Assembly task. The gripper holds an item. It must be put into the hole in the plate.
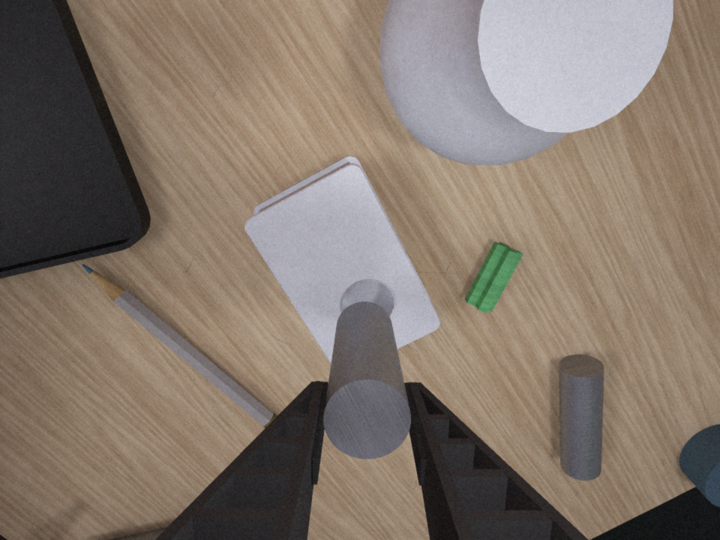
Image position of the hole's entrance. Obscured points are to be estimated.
(368, 305)
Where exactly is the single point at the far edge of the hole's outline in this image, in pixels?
(372, 328)
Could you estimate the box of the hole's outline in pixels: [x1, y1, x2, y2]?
[342, 281, 394, 328]
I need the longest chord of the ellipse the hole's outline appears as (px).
52
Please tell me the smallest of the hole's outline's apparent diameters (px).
47
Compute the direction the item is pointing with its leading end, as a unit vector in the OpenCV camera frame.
[-0.01, -0.22, 0.98]
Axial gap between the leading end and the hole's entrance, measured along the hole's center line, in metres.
0.0261 m
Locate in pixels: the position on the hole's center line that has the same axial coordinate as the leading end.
(374, 337)
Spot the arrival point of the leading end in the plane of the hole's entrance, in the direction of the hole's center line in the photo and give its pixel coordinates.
(359, 297)
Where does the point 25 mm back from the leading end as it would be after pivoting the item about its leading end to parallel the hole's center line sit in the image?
(370, 367)
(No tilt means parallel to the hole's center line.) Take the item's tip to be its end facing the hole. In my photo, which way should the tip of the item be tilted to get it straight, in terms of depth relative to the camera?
Toward the camera
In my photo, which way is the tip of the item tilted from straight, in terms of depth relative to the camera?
Away from the camera
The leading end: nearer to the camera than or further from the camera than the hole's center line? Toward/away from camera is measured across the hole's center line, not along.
Nearer
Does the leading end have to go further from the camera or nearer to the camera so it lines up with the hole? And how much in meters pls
0.0040 m further
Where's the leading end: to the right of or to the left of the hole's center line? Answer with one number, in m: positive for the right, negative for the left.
-0.0029
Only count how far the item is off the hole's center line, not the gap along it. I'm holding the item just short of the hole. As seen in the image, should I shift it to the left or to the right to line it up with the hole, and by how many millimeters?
To the right, 2.9 mm
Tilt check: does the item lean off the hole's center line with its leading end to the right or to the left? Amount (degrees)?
2° right
